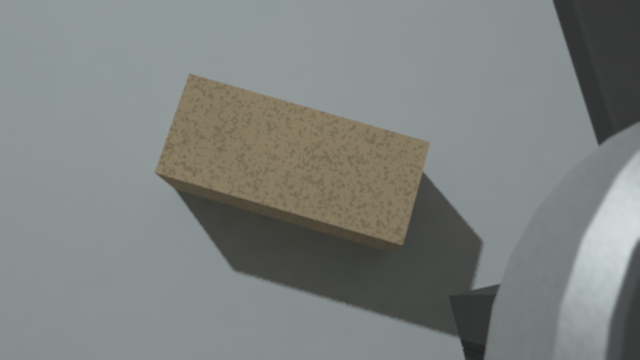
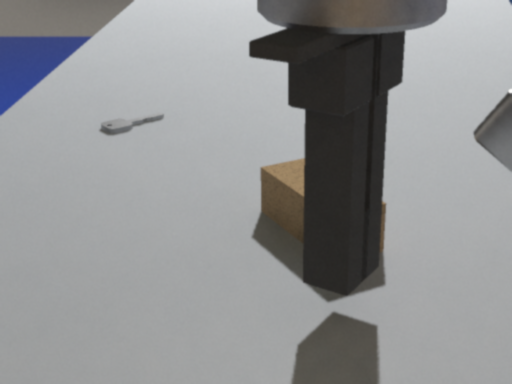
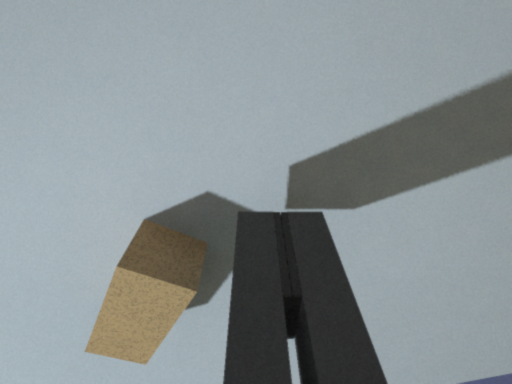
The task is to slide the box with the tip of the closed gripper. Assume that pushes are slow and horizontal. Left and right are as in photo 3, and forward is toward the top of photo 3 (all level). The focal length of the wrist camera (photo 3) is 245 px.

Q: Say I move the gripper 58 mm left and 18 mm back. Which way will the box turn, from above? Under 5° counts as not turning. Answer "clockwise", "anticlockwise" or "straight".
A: anticlockwise

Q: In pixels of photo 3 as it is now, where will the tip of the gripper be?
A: [143, 264]

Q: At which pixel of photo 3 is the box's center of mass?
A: [145, 298]

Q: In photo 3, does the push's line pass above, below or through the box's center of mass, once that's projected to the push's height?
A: Above it

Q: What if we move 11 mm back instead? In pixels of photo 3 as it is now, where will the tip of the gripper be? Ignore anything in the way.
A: [277, 252]

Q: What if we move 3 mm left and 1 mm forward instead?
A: [271, 232]
